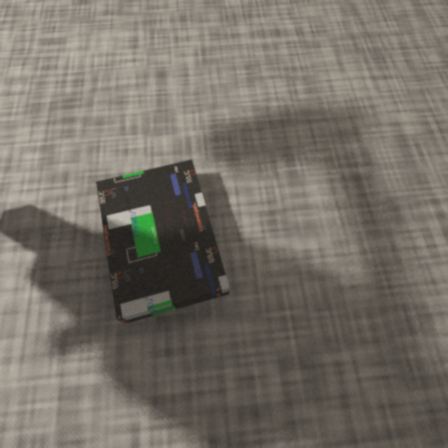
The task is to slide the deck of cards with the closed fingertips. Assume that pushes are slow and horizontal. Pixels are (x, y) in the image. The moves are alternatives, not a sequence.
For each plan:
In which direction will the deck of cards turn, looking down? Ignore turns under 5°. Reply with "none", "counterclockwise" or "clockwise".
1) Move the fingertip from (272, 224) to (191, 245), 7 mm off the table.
clockwise
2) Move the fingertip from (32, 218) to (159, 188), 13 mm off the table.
clockwise
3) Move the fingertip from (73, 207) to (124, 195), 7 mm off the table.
clockwise
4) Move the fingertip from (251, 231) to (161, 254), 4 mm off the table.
clockwise
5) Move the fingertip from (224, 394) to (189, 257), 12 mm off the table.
counterclockwise
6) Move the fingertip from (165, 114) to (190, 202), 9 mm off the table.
clockwise
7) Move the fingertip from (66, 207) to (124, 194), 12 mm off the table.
clockwise
